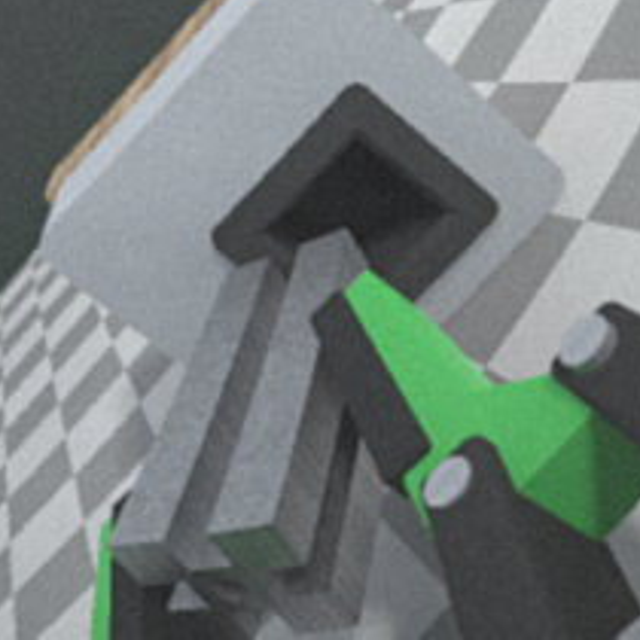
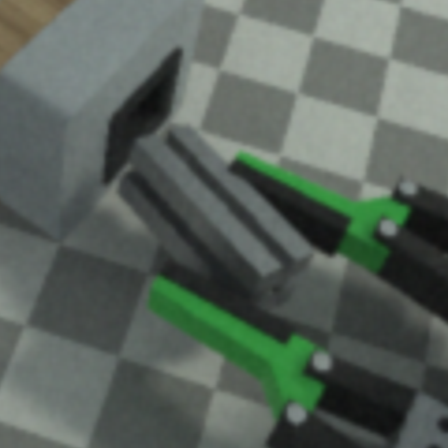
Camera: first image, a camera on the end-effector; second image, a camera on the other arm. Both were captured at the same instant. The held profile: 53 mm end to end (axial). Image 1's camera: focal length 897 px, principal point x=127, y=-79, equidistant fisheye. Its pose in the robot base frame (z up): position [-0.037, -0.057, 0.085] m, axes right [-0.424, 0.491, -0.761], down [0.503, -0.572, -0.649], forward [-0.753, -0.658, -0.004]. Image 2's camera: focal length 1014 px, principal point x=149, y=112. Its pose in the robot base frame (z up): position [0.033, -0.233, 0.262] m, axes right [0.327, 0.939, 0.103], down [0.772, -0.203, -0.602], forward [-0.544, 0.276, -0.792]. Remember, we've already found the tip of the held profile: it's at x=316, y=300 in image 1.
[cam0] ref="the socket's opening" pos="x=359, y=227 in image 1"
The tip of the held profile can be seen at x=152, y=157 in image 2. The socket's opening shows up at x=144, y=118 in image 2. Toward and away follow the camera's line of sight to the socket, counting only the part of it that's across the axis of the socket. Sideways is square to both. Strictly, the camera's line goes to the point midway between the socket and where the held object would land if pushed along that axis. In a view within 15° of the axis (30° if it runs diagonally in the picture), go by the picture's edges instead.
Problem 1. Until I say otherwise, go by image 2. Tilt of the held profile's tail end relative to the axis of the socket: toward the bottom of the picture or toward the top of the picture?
down
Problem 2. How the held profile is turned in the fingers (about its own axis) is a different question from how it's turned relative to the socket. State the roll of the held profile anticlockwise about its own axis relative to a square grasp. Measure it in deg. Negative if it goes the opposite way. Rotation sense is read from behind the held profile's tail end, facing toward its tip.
-19
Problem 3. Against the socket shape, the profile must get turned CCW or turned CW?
CCW
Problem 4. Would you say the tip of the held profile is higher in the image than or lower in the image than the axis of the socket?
lower
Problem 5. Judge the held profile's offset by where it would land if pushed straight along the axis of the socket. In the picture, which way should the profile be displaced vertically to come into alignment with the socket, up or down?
Up
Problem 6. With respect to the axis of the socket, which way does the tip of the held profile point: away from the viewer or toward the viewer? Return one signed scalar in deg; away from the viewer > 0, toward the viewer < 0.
15
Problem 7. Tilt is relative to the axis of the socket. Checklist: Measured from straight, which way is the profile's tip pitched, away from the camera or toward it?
The tip is pitched 15° away from the camera.
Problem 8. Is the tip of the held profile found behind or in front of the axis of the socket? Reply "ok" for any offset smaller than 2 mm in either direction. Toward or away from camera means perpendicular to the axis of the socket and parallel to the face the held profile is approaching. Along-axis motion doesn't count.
in front
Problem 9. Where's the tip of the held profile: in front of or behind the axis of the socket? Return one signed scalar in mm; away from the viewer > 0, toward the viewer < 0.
-7
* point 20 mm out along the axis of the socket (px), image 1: x=386, y=284
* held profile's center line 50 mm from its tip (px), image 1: x=238, y=571
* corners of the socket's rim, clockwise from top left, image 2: x=168, y=74, x=160, y=117, x=120, y=161, x=126, y=119
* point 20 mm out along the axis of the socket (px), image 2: x=200, y=153
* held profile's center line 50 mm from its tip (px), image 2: x=268, y=282
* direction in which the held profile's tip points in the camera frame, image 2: [-0.60, -0.62, 0.51]
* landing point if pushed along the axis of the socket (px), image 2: x=123, y=139
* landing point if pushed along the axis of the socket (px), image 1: x=307, y=270
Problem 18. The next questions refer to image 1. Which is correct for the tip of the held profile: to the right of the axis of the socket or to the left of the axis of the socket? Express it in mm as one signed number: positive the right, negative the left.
-10
